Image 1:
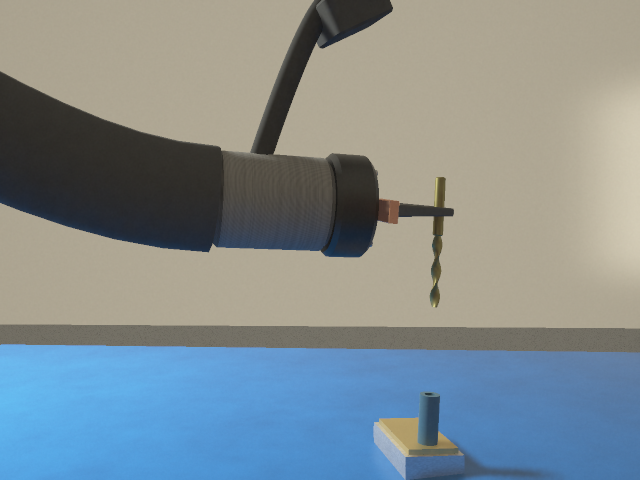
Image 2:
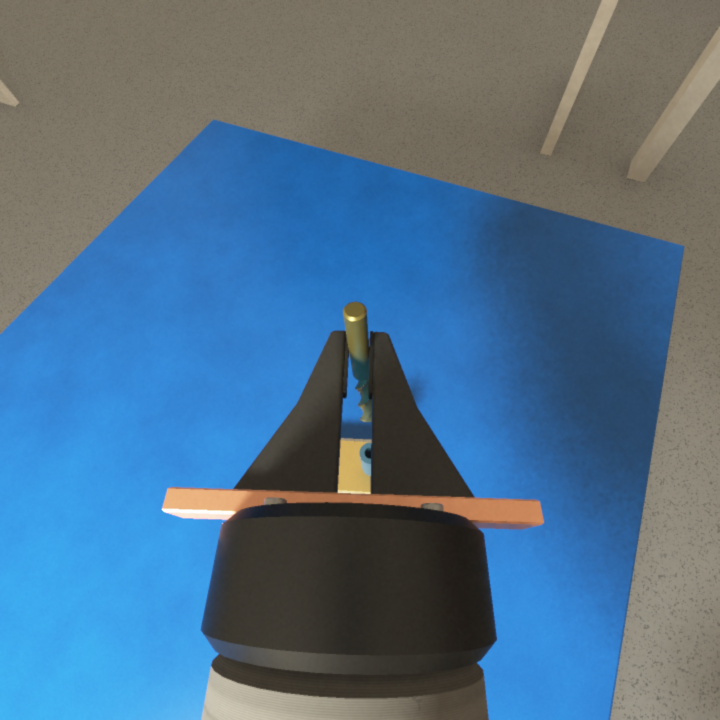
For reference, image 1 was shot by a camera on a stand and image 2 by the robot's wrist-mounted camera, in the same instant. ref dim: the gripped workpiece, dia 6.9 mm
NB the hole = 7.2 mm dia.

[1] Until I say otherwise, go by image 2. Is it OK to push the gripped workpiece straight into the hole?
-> Yes. It's lined up and straight, so guide it straight in.
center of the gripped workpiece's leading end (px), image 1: [434, 306]
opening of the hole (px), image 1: [429, 394]
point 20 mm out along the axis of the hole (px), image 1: [431, 364]
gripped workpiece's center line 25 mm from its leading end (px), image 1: [436, 269]
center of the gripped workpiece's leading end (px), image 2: [366, 419]
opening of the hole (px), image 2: [370, 453]
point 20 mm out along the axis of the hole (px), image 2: [369, 443]
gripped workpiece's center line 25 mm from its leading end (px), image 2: [364, 398]
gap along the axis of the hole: 59 mm
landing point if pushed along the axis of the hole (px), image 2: [370, 453]
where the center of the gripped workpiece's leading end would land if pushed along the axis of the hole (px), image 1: [429, 394]
